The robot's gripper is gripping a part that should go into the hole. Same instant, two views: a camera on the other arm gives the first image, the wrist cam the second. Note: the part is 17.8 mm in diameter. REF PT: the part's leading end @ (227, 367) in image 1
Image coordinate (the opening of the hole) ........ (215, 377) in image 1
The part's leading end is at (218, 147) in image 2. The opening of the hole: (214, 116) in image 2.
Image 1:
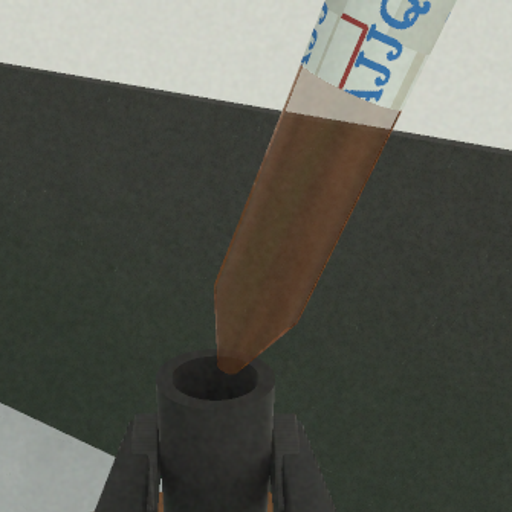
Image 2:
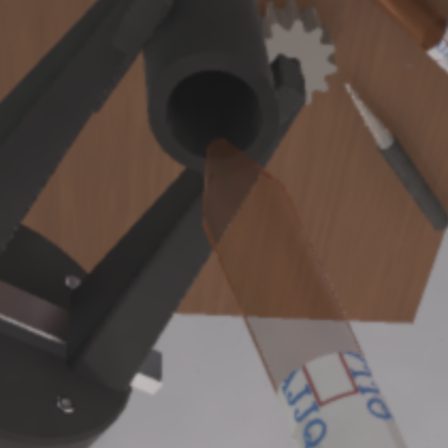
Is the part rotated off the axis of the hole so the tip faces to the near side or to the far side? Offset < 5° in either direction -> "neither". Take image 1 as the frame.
neither
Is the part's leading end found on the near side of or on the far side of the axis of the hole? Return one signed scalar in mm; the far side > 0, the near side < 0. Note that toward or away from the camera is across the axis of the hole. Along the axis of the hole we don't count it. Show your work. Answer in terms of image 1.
Image 1: tip at (227, 367), hole at (215, 377)
Image 2: tip at (218, 147), hole at (214, 116)
Let g be the gap along the axis, d the offset away from image 1's camera, and s the offset to the right in image 1
s ≈ 2.6 mm
In image 1 it looks 1.9 mm out along the axis: 0.86 g + 0.5 d - 0.01 s = 1.9
In image 2 it looks 5.7 mm out along the axis: 0.52 g - 0.64 d + 0.57 s = 5.7
Solving: g = 4.1 mm, d = -3.2 mm
So: -3.2
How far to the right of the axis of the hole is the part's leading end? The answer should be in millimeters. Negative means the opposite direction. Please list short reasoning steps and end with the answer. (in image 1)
Tip at (227, 367), hole at (215, 377)
Gap along the axis ≈ 4.1 mm
Pushed straight in, it lands at (227, 385)
Its miss has a component of 12.1 px right
Scale that way ≈ 4.69 px/mm
Offset = 12.1 / 4.69 = 2.6 mm
So: 2.6
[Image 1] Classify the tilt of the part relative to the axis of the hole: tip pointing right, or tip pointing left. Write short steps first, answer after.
Tip at (227, 367)
50 mm back along its center line: (334, 124)
If it were straight, that would be at (231, 101)
The difference has a component of 104.2 px right
At about 6.09 px/mm, that's 104.2 / 6.09 = 17.1 mm
Its tail end leans asin(17.1 / 50) = 20° that way, so its tip points left
So: Left
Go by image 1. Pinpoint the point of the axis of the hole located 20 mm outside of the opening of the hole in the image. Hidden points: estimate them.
(215, 289)
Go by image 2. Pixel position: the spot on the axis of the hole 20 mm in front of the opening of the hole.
(223, 177)
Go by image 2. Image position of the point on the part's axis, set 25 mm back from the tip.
(262, 246)
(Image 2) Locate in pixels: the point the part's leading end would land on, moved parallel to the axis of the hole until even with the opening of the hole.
(216, 135)
